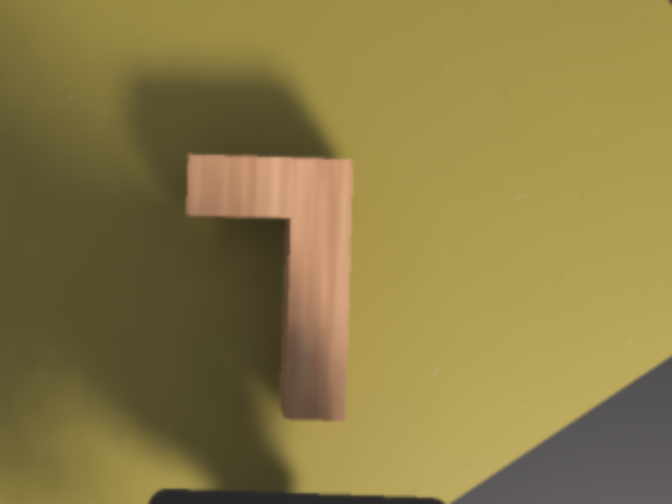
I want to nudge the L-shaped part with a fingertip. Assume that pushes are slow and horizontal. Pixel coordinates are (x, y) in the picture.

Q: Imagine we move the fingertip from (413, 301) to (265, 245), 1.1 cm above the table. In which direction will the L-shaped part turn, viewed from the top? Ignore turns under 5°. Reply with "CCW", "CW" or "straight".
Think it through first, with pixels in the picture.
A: In the picture, it goes mostly left.
The center of mass is at (293, 258).
The push's line passes through the center of mass.
Pushing left, through the center of mass, slides it with almost no turn.
Answer: straight
